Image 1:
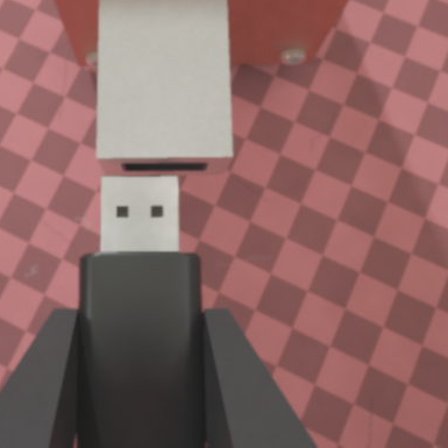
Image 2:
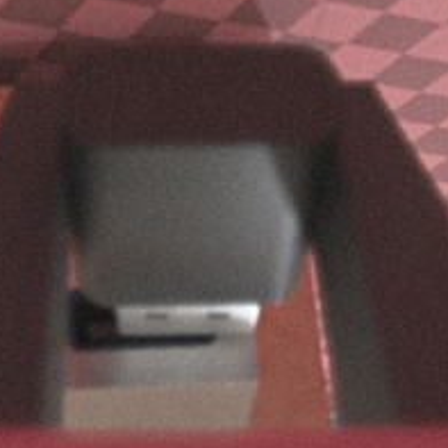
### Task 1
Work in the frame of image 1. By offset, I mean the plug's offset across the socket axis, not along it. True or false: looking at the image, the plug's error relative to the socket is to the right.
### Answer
False

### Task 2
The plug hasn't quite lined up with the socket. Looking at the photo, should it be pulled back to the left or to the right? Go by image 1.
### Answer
It should be pulled back to the right.

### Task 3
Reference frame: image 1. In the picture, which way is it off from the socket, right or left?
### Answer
left
